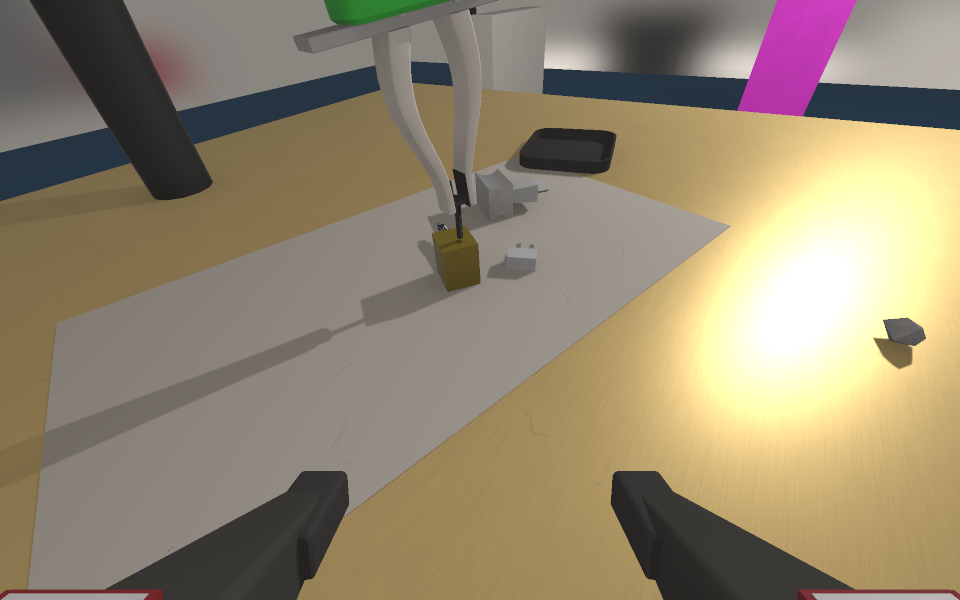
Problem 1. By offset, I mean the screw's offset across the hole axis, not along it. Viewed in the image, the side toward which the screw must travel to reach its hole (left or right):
Left
